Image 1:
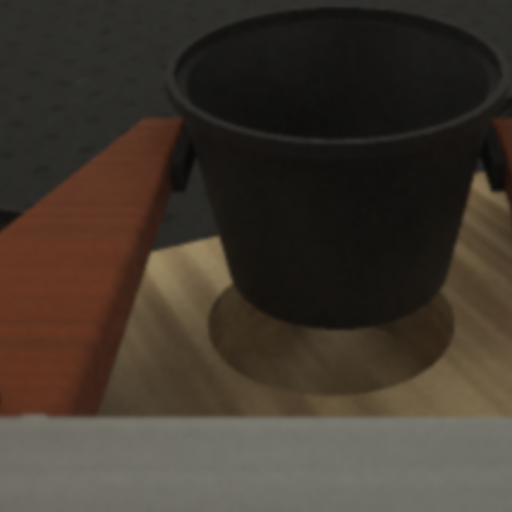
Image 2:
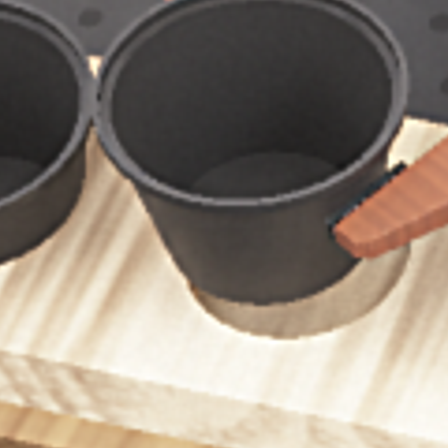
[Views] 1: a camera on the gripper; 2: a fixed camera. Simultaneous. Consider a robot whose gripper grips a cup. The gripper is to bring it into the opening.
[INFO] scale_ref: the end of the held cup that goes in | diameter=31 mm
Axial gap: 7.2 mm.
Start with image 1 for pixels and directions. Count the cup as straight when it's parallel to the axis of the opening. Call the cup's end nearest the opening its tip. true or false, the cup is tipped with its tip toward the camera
false
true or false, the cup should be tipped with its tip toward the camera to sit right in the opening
true
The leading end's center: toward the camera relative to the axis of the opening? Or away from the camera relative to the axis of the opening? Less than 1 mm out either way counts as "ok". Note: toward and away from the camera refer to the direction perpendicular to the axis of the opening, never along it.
away
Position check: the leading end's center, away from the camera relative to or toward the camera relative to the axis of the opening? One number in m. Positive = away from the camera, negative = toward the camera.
0.0029
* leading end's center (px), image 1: [338, 259]
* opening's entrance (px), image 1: [331, 316]
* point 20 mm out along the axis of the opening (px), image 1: [331, 184]
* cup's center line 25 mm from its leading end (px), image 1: [338, 97]
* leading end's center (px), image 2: [270, 227]
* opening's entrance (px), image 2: [297, 249]
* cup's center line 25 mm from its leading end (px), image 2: [253, 112]
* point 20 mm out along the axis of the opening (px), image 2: [276, 164]
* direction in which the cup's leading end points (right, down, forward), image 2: [-0.05, 0.65, 0.76]
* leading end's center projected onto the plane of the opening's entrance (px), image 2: [278, 257]
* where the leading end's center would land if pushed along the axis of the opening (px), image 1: [338, 305]
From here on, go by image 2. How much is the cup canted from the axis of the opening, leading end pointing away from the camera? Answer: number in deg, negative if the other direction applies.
-2
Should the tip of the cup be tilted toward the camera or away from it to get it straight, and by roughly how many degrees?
Away from the camera, 2°
